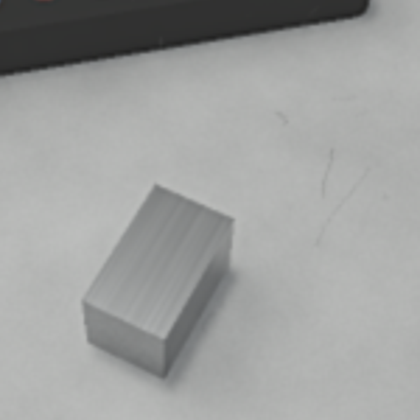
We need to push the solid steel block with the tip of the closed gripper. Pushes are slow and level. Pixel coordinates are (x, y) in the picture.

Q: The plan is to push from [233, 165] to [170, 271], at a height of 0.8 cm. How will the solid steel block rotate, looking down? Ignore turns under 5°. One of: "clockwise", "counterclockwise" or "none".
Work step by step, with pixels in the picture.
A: In the picture, it goes mostly down.
The center of mass is at [159, 281]. Projected to the push's height, it's at [159, 289].
The push's line passes through the center of mass.
Pushing down, through the center of mass, slides it with almost no turn.
Answer: none
